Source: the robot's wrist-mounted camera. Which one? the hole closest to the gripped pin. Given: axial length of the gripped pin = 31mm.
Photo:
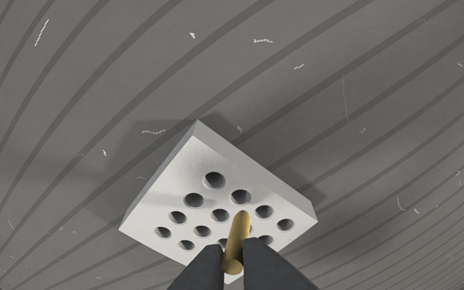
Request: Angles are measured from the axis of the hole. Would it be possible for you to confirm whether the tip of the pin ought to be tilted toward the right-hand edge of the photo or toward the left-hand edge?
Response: It ought to be tilted toward the left-hand edge.
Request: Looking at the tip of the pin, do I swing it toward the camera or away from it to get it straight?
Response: Toward
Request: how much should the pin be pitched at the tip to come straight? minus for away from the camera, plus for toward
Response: +13°
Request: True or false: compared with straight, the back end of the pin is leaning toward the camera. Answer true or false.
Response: true
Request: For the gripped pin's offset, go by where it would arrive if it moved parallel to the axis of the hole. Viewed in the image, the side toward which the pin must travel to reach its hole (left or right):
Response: Left
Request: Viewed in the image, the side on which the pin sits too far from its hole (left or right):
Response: Right
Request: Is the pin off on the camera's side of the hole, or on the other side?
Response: the other side
